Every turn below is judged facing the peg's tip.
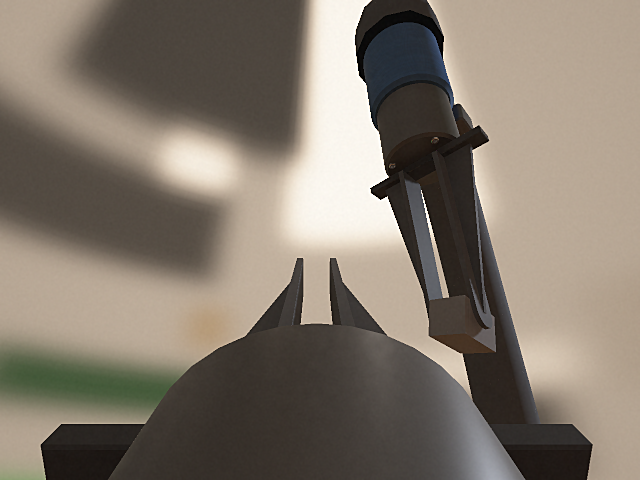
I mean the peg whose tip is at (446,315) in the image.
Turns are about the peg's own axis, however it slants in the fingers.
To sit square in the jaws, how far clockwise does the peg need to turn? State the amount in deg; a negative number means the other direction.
-10
